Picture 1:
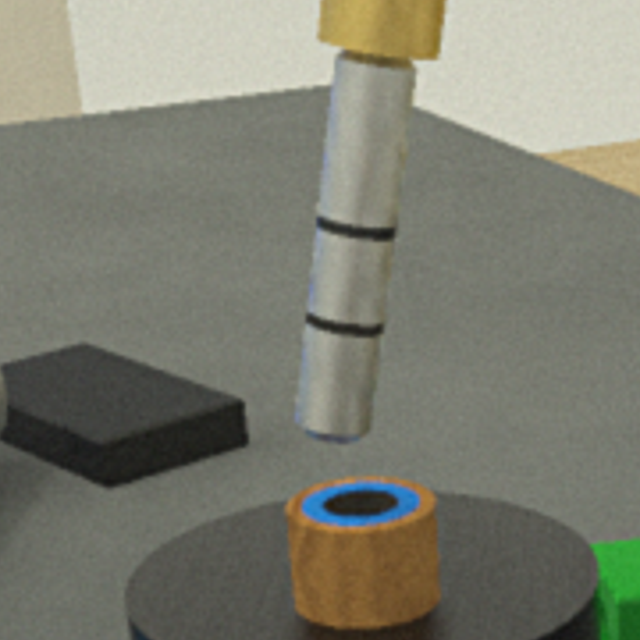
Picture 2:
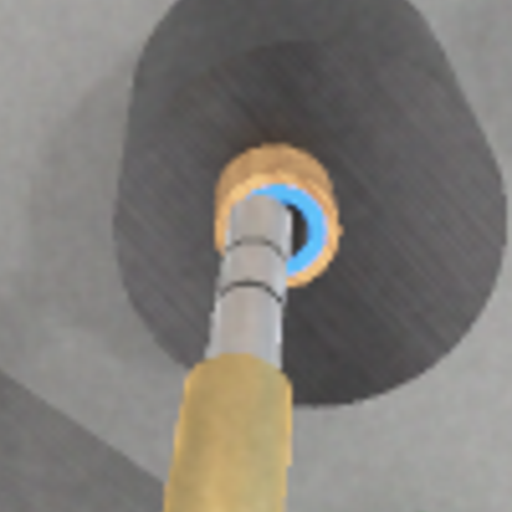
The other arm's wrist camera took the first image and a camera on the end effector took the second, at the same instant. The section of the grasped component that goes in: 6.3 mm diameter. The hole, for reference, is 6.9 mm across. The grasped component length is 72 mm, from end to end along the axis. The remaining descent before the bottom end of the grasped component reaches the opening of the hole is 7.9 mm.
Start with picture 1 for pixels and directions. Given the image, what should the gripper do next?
Swing the grasped component's tail end 11° left and 3° towards the camera, pivoting on its tip. Shift the grasped component 2.0 mm right and 4.6 mm away from the camera. Then slide it straight in.
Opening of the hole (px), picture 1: [360, 503]
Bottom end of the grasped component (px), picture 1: [331, 435]
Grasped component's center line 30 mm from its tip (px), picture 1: [378, 48]
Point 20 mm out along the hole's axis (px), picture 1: [343, 271]
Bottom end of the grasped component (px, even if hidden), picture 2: [260, 216]
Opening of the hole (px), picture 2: [277, 231]
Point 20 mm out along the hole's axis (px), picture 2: [285, 307]
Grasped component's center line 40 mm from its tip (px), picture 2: [228, 473]
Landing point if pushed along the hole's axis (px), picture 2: [258, 190]
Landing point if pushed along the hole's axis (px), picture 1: [339, 524]
